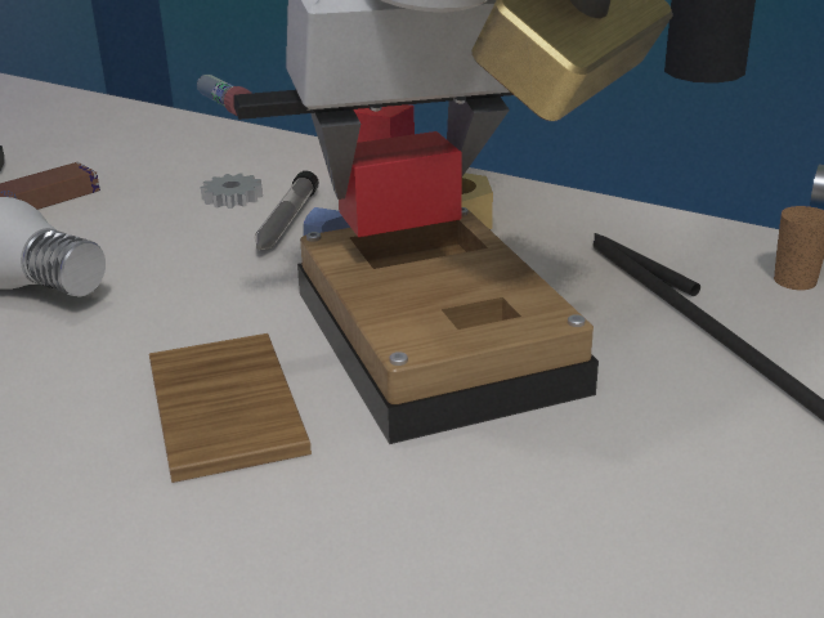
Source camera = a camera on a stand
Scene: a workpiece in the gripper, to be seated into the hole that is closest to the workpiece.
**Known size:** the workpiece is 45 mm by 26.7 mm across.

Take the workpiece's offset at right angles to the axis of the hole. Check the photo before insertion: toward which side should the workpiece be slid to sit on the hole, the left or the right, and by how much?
The right, 7.5 mm

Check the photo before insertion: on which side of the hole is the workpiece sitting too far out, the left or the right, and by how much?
The left, 7.5 mm

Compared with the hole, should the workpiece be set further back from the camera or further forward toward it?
Further back

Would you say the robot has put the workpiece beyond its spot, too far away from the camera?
No

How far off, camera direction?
8.3 mm too close to the camera.
